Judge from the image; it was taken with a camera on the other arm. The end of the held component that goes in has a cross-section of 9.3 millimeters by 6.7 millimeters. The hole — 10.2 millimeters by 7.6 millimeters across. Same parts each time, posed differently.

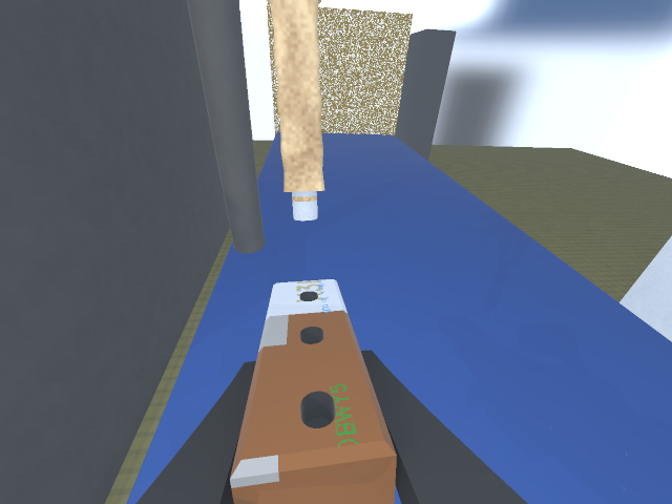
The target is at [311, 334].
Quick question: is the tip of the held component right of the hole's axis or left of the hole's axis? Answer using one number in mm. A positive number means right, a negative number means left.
0.0
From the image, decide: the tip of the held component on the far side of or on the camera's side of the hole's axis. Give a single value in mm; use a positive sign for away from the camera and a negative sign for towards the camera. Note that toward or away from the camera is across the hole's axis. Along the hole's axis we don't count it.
0.0
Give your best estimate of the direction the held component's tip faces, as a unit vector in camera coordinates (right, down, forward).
[0.02, 0.96, 0.28]

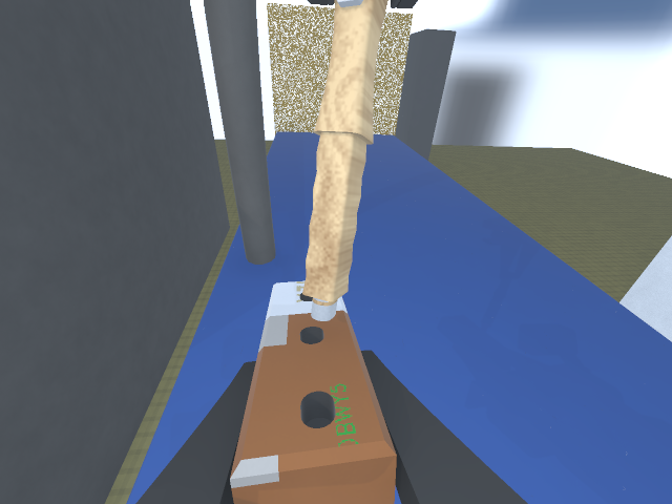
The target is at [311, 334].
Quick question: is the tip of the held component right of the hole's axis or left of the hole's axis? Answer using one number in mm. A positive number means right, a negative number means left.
+3.9
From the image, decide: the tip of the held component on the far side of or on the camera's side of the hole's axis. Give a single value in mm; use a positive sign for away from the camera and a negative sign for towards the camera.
+0.9
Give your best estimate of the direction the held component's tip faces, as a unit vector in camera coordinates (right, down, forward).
[-0.12, 0.97, 0.21]

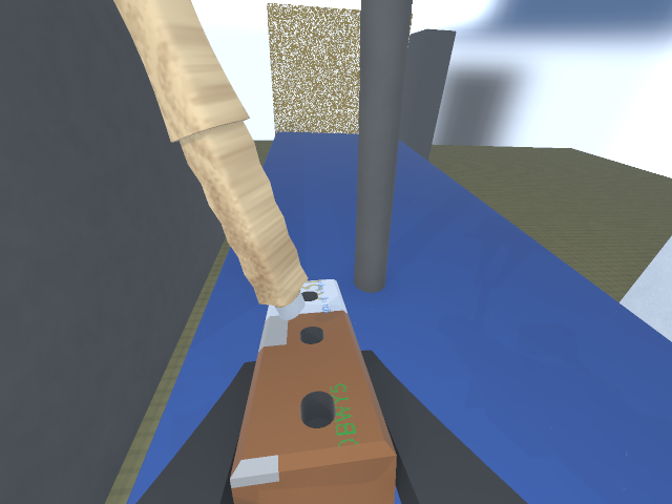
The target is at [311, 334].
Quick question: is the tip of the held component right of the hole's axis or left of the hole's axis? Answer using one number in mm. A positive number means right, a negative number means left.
-5.4
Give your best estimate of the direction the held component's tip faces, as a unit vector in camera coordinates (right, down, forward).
[0.28, 0.86, 0.44]

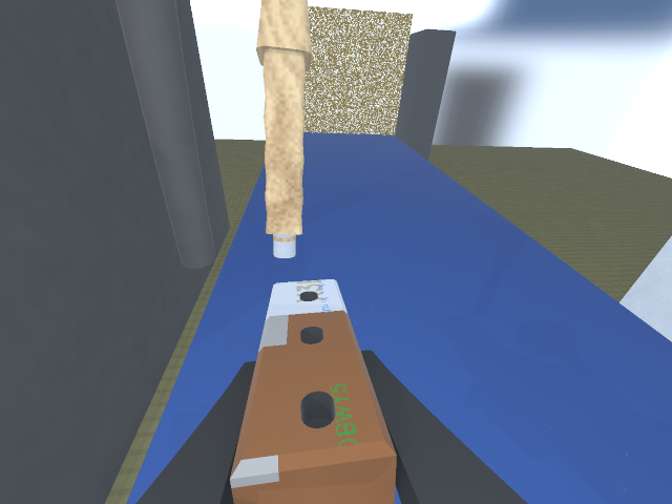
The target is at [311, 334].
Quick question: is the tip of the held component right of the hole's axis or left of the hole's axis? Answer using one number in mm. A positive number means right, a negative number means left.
-6.9
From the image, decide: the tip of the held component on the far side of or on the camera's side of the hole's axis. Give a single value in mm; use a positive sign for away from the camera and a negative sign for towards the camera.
+6.7
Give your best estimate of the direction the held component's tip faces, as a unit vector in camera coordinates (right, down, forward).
[-0.05, 0.96, 0.26]

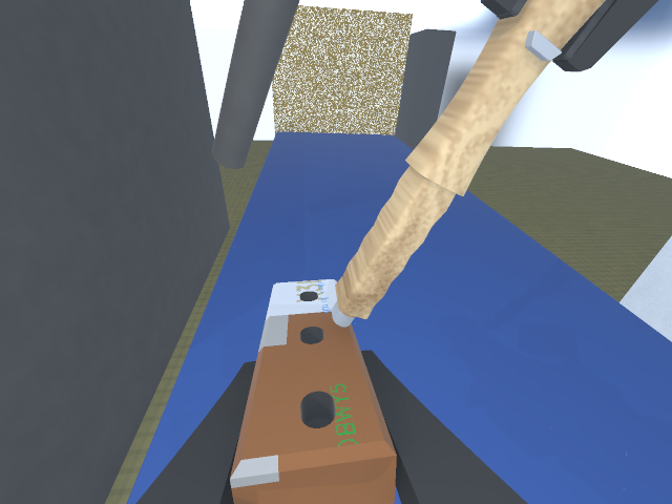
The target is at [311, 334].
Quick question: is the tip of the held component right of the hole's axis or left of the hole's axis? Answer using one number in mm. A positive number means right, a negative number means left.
+9.6
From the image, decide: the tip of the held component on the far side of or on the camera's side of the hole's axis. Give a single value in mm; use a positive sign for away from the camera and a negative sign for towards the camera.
+6.8
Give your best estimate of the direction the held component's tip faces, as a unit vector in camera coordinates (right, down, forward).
[-0.44, 0.77, 0.46]

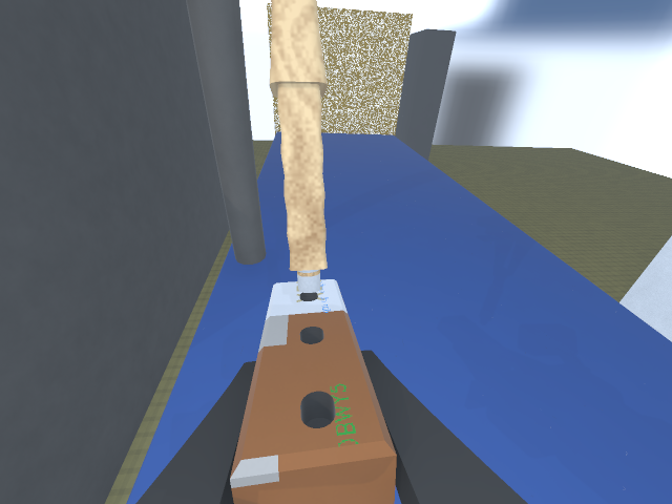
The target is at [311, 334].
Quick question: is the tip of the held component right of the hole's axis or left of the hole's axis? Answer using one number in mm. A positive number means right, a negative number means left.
0.0
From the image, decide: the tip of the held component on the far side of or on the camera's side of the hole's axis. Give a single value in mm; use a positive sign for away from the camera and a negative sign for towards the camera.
+0.2
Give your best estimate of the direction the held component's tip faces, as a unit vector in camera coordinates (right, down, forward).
[0.02, 0.96, 0.28]

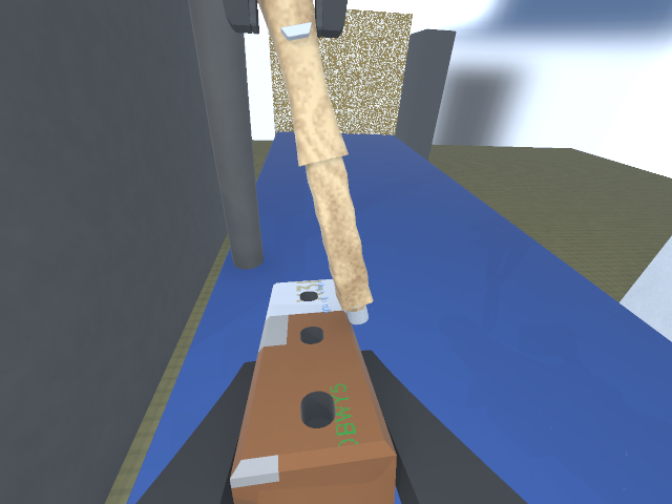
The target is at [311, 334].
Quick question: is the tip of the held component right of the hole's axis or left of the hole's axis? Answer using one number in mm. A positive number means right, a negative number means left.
+15.6
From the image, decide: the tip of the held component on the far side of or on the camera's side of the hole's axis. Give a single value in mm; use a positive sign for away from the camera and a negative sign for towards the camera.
+8.7
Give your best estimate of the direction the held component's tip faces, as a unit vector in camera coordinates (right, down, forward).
[0.22, 0.93, 0.30]

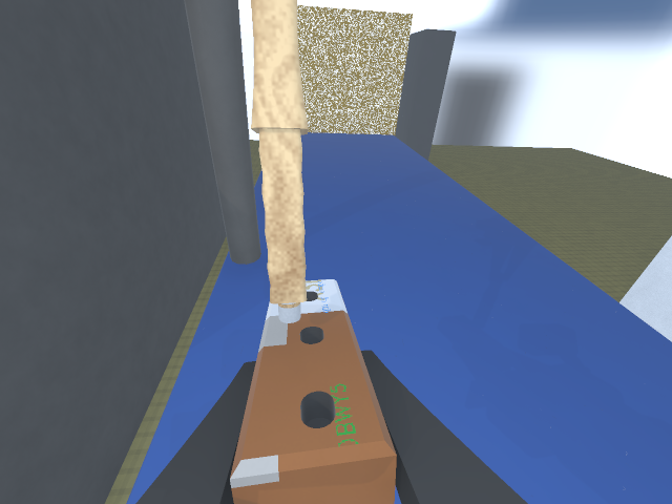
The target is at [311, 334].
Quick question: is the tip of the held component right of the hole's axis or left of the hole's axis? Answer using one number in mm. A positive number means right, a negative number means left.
-6.4
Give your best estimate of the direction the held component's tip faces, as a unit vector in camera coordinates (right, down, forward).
[0.00, 0.96, 0.29]
